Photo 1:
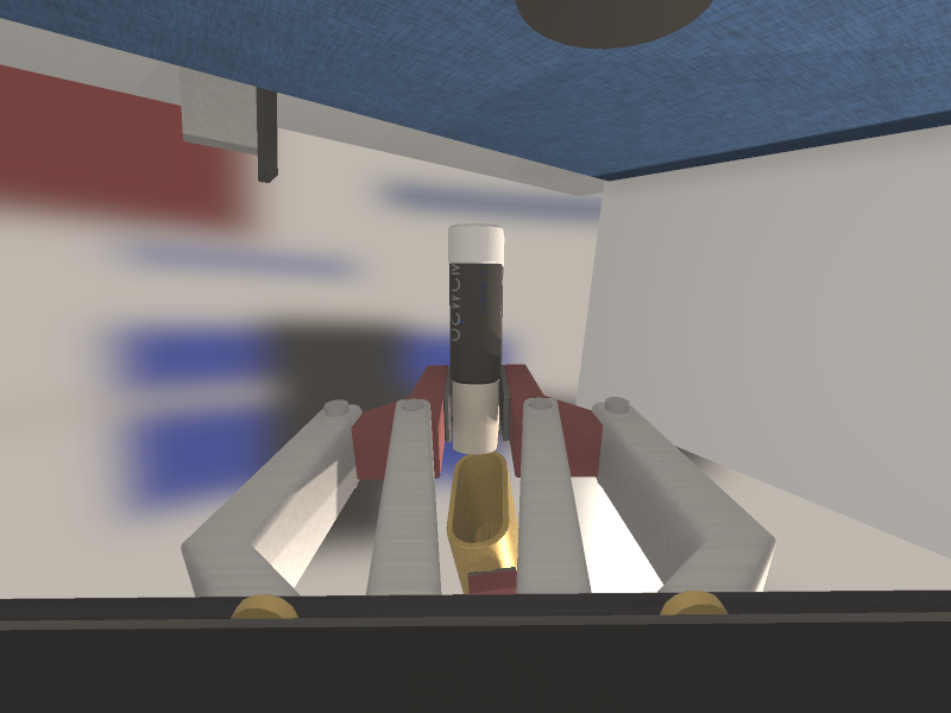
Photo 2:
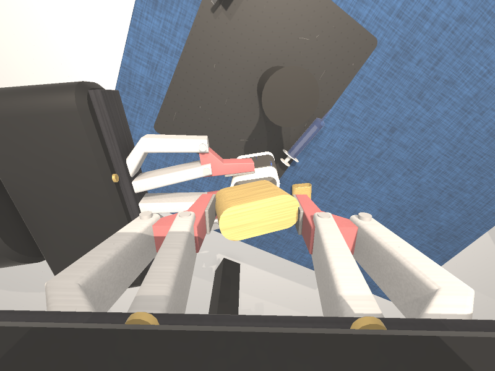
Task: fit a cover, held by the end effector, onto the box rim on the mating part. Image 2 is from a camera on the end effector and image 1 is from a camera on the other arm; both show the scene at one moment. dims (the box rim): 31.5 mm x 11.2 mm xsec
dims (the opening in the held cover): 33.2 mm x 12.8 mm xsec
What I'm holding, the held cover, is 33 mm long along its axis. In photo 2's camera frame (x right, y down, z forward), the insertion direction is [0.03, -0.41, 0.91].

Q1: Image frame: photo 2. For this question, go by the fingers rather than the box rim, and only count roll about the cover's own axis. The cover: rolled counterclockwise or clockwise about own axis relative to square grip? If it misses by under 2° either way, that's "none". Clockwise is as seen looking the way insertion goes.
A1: counterclockwise
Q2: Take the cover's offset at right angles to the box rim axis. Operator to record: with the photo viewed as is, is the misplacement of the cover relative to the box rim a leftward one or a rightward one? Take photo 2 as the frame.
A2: Leftward
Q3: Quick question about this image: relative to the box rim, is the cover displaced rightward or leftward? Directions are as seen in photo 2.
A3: It's displaced leftward.
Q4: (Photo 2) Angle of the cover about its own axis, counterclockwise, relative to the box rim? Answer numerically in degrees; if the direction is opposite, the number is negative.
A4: -1
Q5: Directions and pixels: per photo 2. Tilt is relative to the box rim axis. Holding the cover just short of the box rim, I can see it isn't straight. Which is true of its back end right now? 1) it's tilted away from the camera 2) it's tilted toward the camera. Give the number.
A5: 2
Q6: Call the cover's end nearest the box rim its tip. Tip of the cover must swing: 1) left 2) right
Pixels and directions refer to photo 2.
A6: 2
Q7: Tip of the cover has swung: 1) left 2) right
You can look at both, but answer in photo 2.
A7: 1
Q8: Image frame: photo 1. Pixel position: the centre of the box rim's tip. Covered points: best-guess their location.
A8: (478, 431)
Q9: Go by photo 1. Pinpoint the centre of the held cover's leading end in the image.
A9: (478, 492)
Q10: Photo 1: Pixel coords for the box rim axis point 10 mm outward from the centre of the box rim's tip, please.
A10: (477, 465)
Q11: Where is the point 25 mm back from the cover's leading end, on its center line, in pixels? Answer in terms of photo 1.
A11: (493, 556)
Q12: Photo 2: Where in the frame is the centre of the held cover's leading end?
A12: (245, 197)
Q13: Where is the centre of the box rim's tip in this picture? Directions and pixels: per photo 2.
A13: (254, 186)
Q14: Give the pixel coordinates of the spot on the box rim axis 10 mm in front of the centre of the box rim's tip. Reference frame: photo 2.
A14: (255, 193)
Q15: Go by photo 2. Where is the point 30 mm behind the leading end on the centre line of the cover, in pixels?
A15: (259, 215)
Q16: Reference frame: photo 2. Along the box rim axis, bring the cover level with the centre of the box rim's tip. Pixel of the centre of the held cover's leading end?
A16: (246, 186)
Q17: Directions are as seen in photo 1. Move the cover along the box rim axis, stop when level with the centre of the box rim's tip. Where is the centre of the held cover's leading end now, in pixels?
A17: (479, 438)
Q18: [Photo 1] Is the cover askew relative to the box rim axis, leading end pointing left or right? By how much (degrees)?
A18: left, 10°
